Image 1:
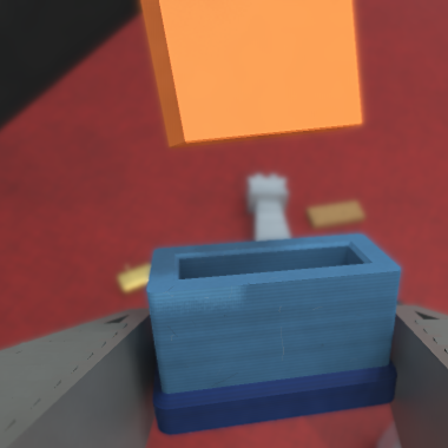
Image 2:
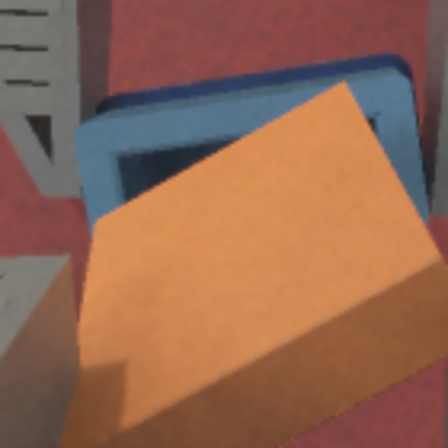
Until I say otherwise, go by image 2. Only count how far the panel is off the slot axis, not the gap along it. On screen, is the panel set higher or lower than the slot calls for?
higher

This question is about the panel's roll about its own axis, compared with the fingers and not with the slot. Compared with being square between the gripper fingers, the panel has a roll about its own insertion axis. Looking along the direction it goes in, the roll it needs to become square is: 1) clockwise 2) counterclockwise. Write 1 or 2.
1

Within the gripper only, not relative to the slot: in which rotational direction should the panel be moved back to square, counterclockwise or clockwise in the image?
Clockwise

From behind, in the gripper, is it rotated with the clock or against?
against

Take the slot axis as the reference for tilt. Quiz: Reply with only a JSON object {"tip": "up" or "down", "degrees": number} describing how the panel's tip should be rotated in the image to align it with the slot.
{"tip": "down", "degrees": 11.2}

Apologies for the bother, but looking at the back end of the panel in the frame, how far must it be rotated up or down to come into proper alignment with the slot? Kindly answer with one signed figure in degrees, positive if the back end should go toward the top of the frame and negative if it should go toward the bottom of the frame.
+11.2°

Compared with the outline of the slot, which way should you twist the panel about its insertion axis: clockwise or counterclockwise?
Twist it clockwise.

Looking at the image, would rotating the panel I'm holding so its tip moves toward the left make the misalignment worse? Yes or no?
Yes

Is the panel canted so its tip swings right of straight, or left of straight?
Left

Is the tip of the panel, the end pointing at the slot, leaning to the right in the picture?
No
